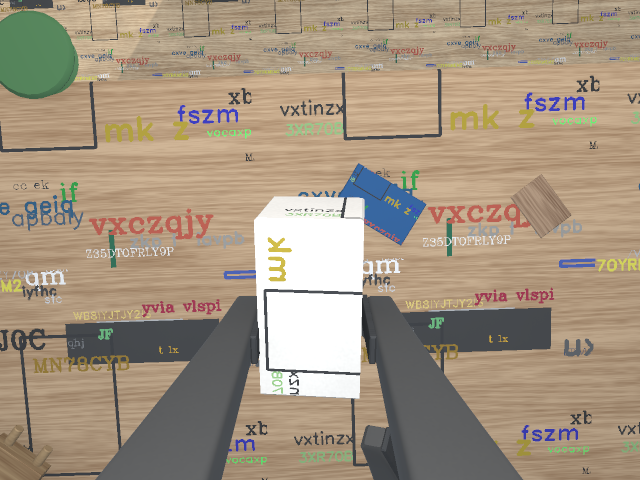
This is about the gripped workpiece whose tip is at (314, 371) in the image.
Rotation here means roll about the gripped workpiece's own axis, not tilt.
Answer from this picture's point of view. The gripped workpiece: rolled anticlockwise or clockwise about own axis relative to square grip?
Clockwise
